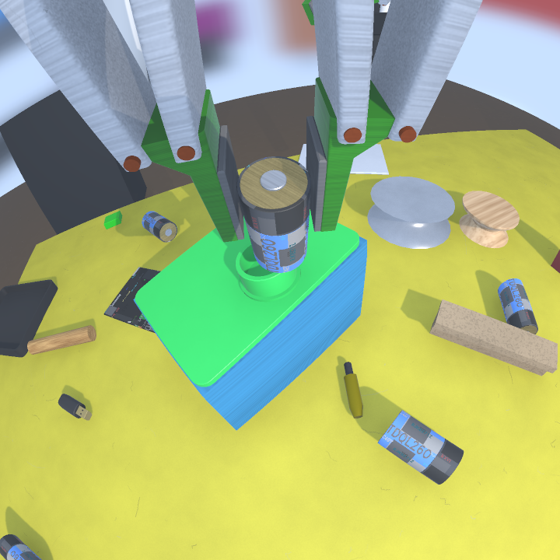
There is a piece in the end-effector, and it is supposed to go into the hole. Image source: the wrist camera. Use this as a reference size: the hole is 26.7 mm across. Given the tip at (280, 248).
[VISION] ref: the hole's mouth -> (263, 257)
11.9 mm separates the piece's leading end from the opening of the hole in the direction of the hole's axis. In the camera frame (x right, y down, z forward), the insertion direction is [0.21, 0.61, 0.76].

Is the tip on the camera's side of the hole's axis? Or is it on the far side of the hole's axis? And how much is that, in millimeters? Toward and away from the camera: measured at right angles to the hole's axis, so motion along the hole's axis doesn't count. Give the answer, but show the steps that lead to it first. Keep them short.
Tip at (280, 248), hole at (263, 257)
Gap along the axis ≈ 11.9 mm
Pushed straight in, it lands at (285, 264)
Its miss has a component of 14.2 px towards the camera
Scale that way ≈ 1.36 px/mm
Offset = 14.2 / 1.36 = 10.4 mm
Answer: camera's side, 10.4 mm

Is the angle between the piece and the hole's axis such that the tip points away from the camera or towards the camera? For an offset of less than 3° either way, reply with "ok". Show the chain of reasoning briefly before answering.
If it were straight, the piece would be seen about 46° from end-on
It's seen about 28° from end-on
Its rear end leans 46 - 28 = 18° towards the camera, so its tip points away from the camera
Answer: away

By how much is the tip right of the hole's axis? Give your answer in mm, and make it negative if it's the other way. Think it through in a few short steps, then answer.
Tip at (280, 248), hole at (263, 257)
Gap along the axis ≈ 11.9 mm
Pushed straight in, it lands at (285, 264)
Its miss has a component of 18.4 px right
Scale that way ≈ 1.9 px/mm
Offset = 18.4 / 1.9 = 9.7 mm
Answer: 9.7

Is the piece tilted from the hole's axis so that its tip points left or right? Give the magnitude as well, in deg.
left, 4°

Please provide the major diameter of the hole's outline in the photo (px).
49 px

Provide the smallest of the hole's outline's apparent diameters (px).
35 px

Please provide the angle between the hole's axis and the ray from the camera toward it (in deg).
45°

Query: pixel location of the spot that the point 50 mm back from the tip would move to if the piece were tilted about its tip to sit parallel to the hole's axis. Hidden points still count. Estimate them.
(253, 159)

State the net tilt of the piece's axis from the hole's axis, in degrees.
19°
